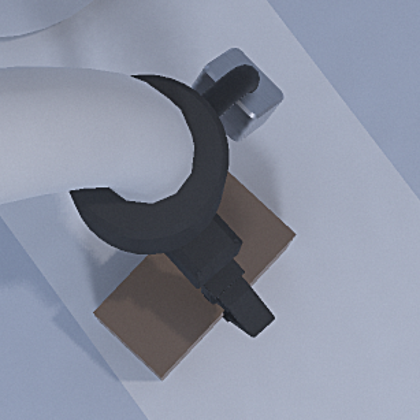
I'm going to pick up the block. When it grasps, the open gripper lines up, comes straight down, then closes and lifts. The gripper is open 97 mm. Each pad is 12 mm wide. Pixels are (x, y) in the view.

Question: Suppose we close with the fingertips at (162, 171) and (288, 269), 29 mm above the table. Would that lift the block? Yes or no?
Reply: Yes
